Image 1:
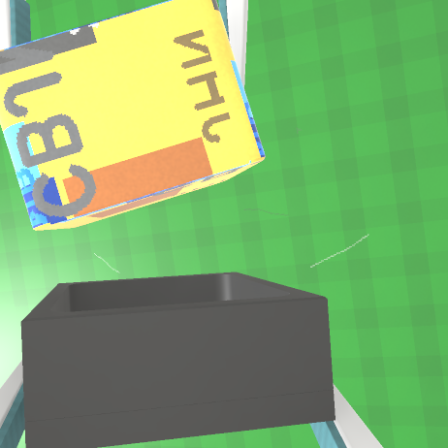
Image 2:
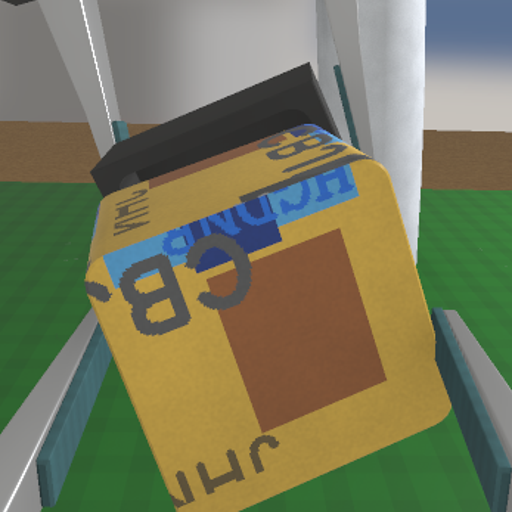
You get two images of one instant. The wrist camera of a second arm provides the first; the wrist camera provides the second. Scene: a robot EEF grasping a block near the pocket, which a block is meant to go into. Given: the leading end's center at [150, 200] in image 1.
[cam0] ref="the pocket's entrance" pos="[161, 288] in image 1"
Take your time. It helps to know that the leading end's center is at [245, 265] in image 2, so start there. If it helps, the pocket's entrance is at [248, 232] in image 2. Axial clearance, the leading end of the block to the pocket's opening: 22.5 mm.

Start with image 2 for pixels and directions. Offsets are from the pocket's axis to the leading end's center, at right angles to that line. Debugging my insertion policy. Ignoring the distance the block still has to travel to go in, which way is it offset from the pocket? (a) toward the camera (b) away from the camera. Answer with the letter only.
a

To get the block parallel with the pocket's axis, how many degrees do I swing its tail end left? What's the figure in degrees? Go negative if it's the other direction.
12

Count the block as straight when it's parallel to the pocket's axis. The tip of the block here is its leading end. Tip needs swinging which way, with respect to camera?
Toward the camera.

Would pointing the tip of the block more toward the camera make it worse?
No

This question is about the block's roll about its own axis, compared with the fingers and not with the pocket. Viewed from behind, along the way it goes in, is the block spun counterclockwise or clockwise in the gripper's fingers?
counterclockwise

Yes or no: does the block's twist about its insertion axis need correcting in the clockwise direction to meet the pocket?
No
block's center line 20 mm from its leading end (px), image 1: [127, 124]
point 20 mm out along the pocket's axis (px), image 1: [157, 210]
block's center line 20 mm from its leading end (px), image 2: [264, 306]
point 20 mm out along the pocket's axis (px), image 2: [242, 271]
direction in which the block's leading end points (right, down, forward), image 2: [-0.19, -0.16, 0.97]
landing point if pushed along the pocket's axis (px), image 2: [251, 221]
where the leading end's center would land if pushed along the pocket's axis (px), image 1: [155, 290]
